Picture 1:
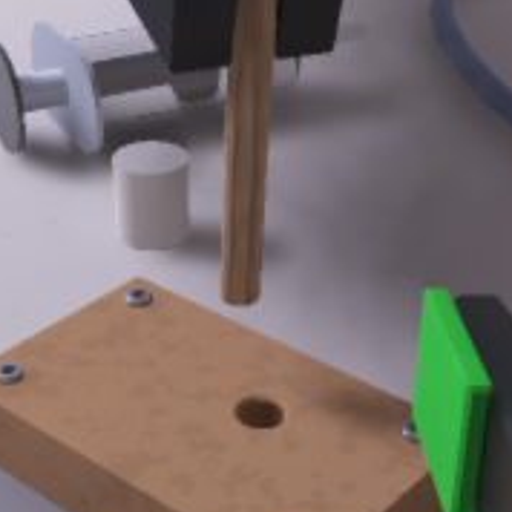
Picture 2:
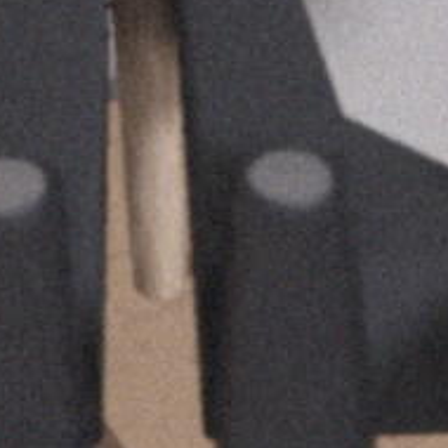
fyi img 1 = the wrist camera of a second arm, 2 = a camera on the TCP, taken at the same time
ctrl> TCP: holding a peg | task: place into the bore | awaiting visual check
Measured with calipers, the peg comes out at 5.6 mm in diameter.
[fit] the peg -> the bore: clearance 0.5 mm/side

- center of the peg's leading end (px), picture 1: [239, 295]
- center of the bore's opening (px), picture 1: [261, 412]
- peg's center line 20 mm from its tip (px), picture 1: [245, 169]
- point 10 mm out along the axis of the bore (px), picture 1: [263, 353]
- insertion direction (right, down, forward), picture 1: [0.02, 0.83, 0.55]
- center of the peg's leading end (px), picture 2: [158, 277]
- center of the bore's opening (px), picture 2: [159, 264]
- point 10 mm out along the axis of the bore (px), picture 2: [157, 215]
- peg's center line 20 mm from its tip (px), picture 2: [151, 155]
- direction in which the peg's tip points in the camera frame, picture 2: [0.02, 0.72, 0.69]
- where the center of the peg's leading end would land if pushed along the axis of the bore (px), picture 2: [160, 341]
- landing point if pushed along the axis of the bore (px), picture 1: [238, 371]
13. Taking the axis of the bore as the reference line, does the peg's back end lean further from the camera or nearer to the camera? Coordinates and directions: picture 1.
nearer
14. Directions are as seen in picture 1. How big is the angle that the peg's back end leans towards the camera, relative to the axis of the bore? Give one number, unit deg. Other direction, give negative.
2
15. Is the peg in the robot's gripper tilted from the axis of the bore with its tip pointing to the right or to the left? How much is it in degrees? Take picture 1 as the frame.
2 degrees left
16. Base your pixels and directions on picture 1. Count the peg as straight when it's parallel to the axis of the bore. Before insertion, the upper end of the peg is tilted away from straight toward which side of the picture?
Right
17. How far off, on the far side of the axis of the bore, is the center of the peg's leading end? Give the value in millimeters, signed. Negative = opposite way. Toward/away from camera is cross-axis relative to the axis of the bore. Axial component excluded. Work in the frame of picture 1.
9.6
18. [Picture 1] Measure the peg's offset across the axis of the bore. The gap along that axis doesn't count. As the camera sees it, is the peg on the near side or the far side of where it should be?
the far side
